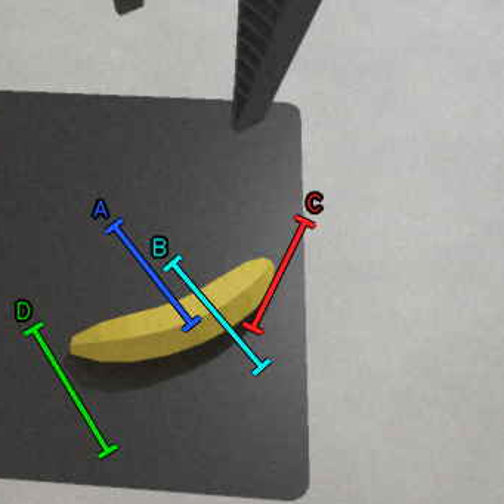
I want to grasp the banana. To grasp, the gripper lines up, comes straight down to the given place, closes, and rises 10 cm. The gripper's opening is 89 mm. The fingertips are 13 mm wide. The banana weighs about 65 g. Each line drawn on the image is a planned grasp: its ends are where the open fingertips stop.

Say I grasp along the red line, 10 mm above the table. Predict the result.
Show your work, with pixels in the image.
Open fingertips: (252, 328) and (305, 221)
Way in: clear.
The fingers overlap it by 11 mm from their tips.
They only catch its edge, so the first finger pushes it aside.
Answer: A finger catches its edge, and pushes it aside.
